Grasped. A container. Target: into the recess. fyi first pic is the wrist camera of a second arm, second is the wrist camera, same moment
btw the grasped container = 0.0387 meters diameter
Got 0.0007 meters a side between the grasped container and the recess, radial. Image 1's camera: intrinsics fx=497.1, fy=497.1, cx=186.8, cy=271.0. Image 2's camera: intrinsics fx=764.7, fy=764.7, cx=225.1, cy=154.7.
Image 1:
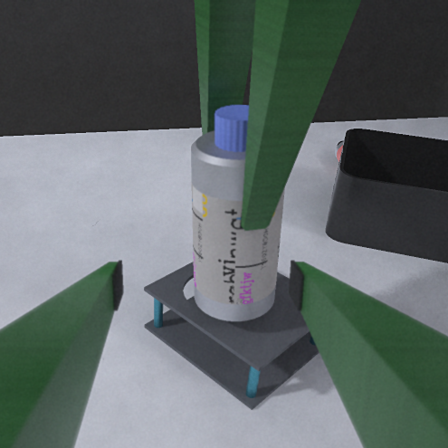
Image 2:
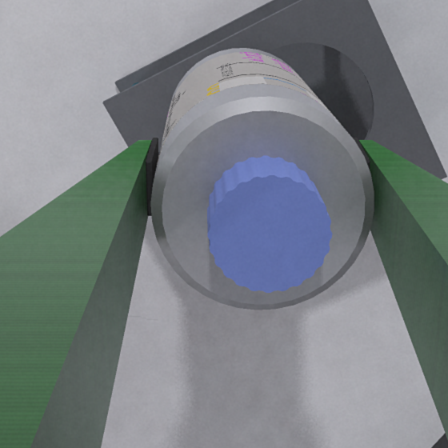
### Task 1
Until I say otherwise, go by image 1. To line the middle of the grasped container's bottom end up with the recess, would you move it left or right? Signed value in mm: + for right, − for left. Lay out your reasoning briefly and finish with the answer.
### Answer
Leading end at [234, 298], recess at [221, 290]
Gap along the axis ≈ 8.7 mm
Pushed straight in, it lands at [232, 312]
Its miss has a component of 13.3 px right
Scale that way ≈ 1.97 px/mm
Offset = 13.3 / 1.97 = 6.8 mm
Answer: -6.8

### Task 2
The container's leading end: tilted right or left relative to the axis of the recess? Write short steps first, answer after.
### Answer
Leading end at [234, 298]
50 mm back along its center line: [237, 206]
If it were straight, that would be at [245, 206]
The difference has a component of 7.8 px left
At about 2.34 px/mm, that's 7.8 / 2.34 = 3.3 mm
Its back end leans asin(3.3 / 50) = 4° that way, so its leading end points right
Answer: right

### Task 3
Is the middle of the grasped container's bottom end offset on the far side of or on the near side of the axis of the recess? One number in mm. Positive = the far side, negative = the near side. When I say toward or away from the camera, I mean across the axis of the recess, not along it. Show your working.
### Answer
Image 1: leading end at [234, 298], recess at [221, 290]
Image 2: leading end at [240, 119], recess at [303, 113]
Let g be the gap along the axis, d the offset away from image 1's camera, and s the offset to the right in image 1
s ≈ 6.8 mm
In image 1 it looks -3.1 mm out along the axis: 0.8 g + 0.6 d - 0.01 s = -3.1
In image 2 it looks -16.0 mm across the axis (right is positive): 0.67 d - 0.74 s = -16.0
Solving: g = 8.5 mm, d = -16.4 mm
Answer: -16.4

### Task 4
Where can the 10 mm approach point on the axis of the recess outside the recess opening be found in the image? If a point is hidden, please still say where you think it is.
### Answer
[222, 275]

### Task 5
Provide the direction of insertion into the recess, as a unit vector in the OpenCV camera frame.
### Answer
[-0.04, 0.82, 0.58]

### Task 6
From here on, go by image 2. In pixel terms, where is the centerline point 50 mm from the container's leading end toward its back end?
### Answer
[253, 167]

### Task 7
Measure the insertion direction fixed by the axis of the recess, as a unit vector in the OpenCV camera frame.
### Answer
[-0.01, -0.31, 0.95]

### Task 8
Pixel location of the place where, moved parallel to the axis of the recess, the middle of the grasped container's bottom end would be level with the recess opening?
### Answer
[239, 111]
